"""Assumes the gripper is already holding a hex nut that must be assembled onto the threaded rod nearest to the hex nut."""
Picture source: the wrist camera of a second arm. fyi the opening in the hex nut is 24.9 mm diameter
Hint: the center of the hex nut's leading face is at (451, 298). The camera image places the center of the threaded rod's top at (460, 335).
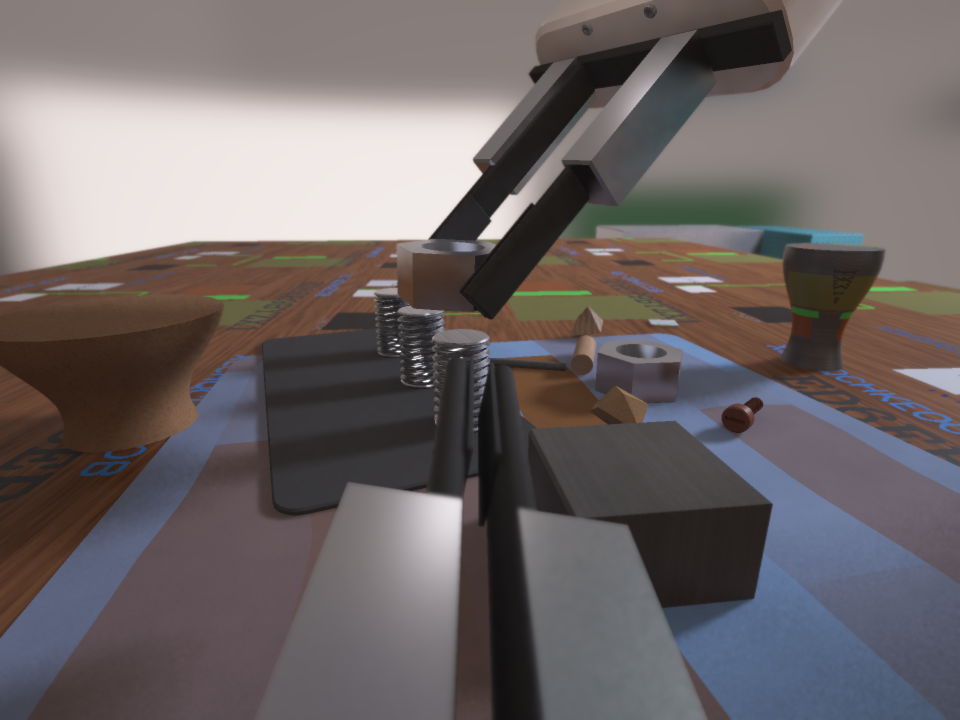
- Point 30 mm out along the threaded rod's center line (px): (460, 261)
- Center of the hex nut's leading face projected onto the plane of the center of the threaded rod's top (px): (452, 334)
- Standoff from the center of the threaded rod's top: 15.1 mm
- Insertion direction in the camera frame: [0.00, 0.96, 0.30]
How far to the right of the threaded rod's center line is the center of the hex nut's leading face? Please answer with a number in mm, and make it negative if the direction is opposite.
-3.4
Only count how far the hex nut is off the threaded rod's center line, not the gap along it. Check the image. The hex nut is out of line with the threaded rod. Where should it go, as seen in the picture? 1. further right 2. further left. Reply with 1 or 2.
1
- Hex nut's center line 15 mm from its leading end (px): (452, 260)
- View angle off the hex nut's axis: 76°
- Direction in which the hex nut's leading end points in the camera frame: [-0.03, 0.94, 0.34]
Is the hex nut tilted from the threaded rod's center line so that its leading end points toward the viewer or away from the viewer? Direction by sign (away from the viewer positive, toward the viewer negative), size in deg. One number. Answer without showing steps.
3
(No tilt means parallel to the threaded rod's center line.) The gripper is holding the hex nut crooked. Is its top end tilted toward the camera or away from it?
toward
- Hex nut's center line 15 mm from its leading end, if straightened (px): (451, 260)
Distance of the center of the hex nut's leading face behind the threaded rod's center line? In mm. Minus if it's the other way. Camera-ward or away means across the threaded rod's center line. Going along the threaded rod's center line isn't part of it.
1.7
